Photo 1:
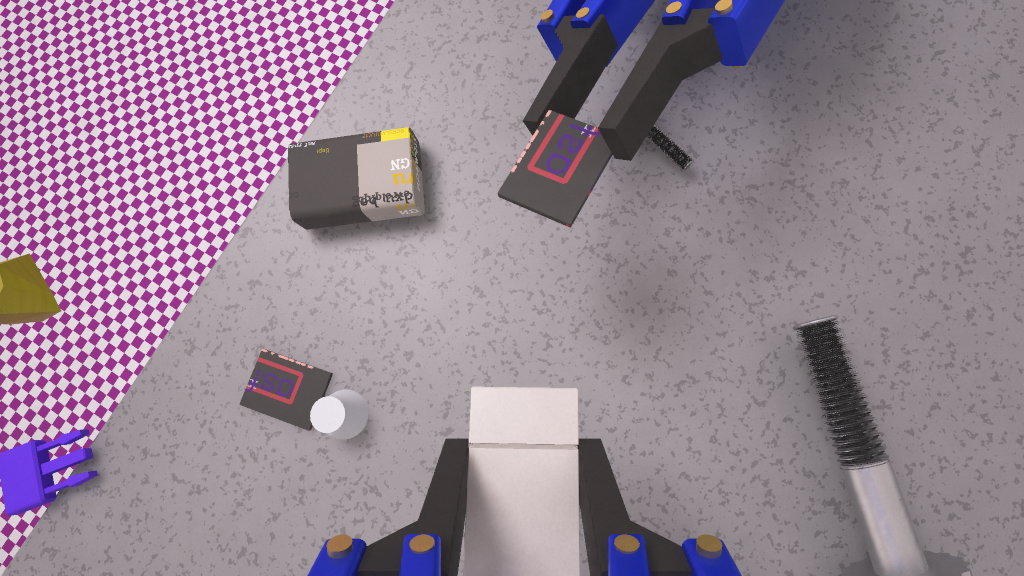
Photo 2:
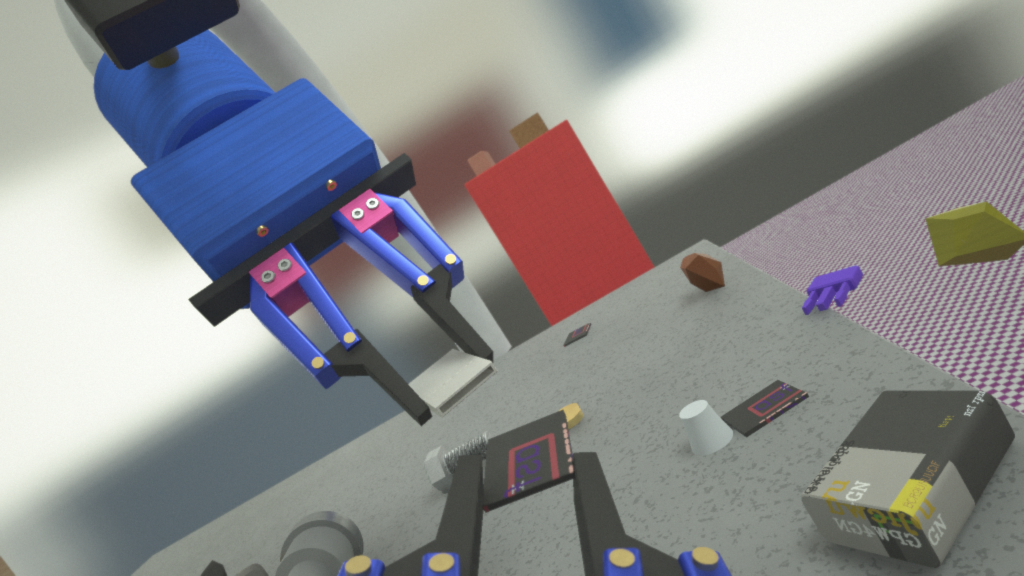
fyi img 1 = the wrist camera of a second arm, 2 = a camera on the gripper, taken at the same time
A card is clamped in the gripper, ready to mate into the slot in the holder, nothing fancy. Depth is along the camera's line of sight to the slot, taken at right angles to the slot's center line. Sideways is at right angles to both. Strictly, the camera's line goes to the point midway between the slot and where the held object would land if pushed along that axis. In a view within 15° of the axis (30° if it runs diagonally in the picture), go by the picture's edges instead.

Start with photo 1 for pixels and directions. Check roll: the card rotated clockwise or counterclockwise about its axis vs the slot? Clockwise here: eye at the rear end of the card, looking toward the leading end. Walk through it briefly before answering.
Across its leading end, its midline runs from [497, 195] to [570, 226]
Matched to the slot, that would run from [496, 192] to [570, 229]
So it's rolled about 8° clockwise
Answer: clockwise

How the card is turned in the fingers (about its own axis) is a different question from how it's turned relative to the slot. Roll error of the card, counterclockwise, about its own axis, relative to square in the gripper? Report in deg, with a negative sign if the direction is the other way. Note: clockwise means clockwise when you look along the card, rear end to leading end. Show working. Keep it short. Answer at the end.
Across its leading end, its midline runs from [497, 195] to [570, 226]
Square in the fingers, that would run from [503, 204] to [565, 217]
So it's rolled about 22° counterclockwise
Answer: 22

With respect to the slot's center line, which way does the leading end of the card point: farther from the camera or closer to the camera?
farther

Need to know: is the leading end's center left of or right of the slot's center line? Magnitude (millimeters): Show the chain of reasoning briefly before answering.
Leading end at [533, 210], slot at [524, 388]
Gap along the axis ≈ 51.2 mm
Pushed straight in, it lands at [530, 390]
Its miss has a component of 6.0 px right
Scale that way ≈ 3.88 px/mm
Offset = 6.0 / 3.88 = 1.5 mm
Answer: right, 1.5 mm

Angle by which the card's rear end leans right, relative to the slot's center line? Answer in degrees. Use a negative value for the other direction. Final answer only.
28

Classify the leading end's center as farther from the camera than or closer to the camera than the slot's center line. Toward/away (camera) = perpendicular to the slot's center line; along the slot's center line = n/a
farther
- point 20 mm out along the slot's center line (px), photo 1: [525, 313]
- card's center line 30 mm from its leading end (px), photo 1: [581, 129]
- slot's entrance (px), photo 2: [467, 389]
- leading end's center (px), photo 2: [526, 427]
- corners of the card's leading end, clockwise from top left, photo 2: [487, 439], [563, 408], [566, 414], [490, 445]
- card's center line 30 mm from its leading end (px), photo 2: [528, 487]
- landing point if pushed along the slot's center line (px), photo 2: [467, 396]
